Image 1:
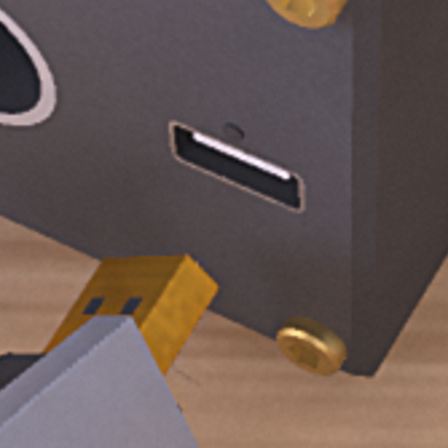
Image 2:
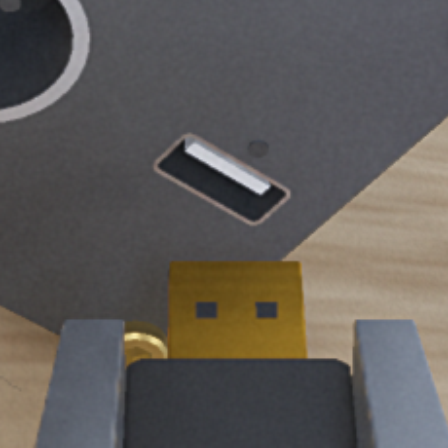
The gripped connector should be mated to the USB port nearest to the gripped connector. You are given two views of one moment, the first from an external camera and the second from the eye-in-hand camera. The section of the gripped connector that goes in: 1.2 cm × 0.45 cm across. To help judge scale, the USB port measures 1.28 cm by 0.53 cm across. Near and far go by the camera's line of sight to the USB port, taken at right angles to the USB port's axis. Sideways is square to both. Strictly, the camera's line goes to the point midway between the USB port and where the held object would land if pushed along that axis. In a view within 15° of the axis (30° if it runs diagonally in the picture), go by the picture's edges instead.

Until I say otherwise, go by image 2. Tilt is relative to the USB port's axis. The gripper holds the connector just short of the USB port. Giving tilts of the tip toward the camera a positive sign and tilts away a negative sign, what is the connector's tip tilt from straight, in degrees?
+3°
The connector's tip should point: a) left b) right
a
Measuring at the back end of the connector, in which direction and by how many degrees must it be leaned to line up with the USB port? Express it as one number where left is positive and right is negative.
-2°
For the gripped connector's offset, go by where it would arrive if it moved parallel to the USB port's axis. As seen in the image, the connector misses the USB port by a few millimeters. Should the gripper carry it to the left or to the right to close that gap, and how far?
To the left, 1 mm
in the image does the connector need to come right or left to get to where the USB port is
left
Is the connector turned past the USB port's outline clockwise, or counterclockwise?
counterclockwise
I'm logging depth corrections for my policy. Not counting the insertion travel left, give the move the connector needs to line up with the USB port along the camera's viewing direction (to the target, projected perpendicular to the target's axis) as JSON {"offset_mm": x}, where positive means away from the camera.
{"offset_mm": 1}
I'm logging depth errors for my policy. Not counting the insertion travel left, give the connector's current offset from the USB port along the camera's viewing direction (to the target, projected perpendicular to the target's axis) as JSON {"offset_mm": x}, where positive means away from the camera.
{"offset_mm": -1}
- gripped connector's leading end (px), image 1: (161, 270)
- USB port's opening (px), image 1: (236, 166)
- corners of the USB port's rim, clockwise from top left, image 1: (172, 122), (299, 177), (300, 211), (176, 156)
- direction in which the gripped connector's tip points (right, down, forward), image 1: [0.46, -0.79, 0.41]
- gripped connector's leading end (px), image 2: (235, 275)
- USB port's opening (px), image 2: (222, 179)
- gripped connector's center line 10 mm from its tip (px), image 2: (237, 366)
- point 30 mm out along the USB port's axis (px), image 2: (237, 434)
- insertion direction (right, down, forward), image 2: [-0.03, -0.56, 0.83]
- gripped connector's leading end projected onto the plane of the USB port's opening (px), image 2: (228, 174)
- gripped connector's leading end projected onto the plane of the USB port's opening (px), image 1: (236, 160)
